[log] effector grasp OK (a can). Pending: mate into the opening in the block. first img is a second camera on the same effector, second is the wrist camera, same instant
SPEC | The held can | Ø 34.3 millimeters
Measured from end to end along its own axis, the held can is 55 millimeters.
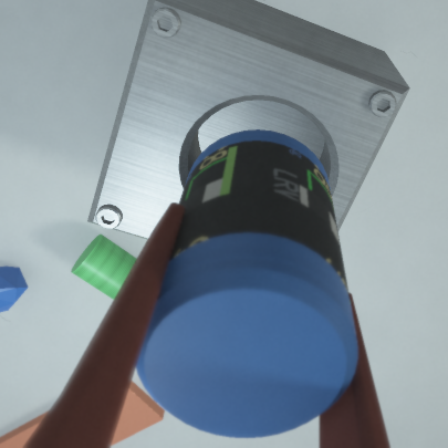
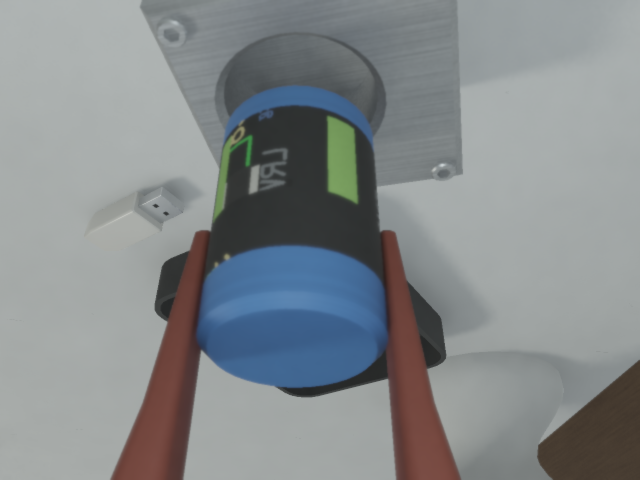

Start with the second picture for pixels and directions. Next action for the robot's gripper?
It's lined up and straight, so push it straight in.
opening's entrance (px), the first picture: [259, 170]
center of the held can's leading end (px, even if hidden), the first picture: [258, 191]
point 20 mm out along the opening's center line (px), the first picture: [256, 210]
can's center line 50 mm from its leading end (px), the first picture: [247, 346]
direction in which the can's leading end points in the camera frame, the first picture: [-0.04, -0.42, 0.91]
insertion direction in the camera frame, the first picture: [-0.03, -0.42, 0.91]
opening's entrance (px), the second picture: [300, 107]
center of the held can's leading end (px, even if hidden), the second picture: [299, 139]
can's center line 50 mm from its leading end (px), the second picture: [293, 329]
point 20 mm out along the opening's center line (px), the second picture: [299, 166]
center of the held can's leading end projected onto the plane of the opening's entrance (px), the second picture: [300, 107]
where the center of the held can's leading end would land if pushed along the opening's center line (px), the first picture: [260, 170]
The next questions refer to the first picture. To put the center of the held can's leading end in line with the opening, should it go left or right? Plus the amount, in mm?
0 mm
